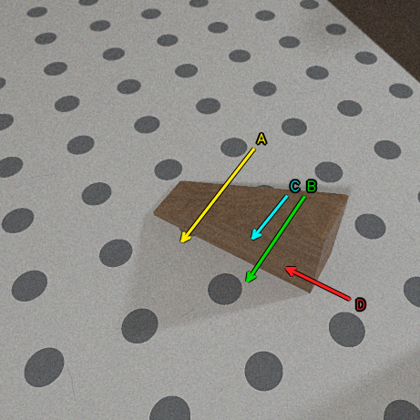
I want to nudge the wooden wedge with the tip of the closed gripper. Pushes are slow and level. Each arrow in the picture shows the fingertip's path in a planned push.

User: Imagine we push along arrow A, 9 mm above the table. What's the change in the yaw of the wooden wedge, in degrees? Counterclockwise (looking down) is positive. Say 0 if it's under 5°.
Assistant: 42
